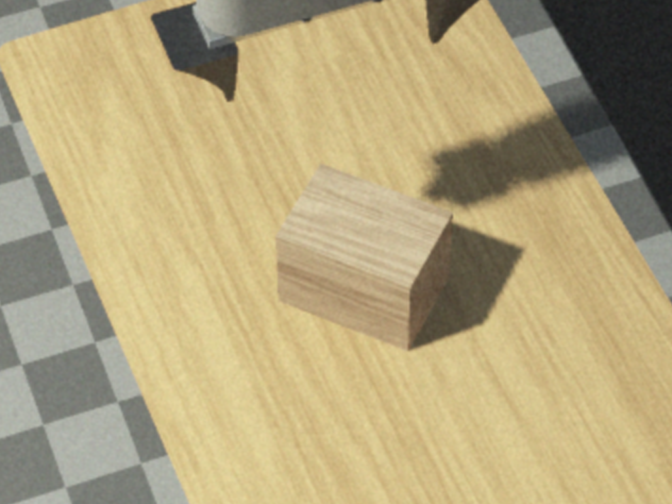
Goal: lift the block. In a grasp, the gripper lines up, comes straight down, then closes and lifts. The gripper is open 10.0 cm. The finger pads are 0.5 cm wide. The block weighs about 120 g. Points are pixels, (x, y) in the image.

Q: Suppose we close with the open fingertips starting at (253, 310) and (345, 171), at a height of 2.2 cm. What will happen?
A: It's held firmly, and lifts cleanly.
